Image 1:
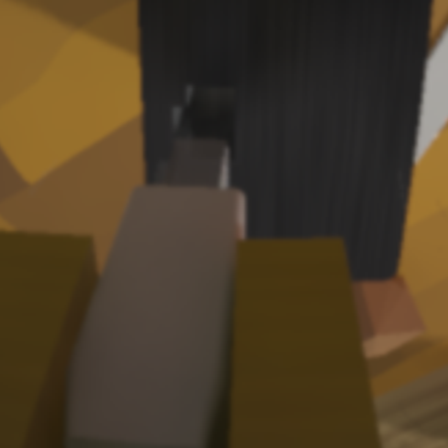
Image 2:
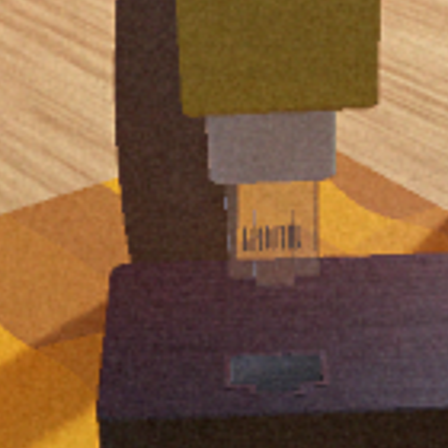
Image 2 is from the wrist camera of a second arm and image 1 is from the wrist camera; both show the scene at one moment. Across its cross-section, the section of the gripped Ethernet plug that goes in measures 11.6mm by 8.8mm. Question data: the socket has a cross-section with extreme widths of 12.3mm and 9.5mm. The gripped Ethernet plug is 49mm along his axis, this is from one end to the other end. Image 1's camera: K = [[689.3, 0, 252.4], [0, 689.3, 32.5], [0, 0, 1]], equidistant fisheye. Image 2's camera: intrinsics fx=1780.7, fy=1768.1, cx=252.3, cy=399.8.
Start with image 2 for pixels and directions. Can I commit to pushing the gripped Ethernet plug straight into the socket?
Yes. It's lined up and straight, so slide it straight in.
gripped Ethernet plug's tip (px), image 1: x=203, y=177
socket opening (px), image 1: x=211, y=124
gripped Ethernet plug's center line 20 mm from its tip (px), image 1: x=184, y=269
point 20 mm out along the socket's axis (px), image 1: x=200, y=192
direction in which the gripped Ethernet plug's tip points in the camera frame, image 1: [0.04, -0.31, 0.95]
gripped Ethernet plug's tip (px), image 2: x=273, y=265
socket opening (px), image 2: x=276, y=369
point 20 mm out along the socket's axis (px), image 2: x=272, y=239
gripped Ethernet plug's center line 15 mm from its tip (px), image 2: x=270, y=162
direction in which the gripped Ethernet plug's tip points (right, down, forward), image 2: [0.03, 0.83, 0.56]
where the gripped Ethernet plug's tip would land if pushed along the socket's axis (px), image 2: x=275, y=369
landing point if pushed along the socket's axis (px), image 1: x=211, y=124
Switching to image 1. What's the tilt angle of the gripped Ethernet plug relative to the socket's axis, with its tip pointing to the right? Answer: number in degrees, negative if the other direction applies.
1
